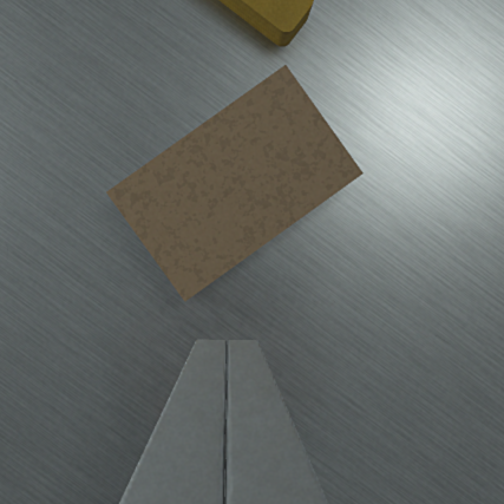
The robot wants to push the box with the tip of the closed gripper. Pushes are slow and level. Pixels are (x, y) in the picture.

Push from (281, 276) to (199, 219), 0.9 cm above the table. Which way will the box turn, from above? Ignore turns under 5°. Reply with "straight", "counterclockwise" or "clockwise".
clockwise
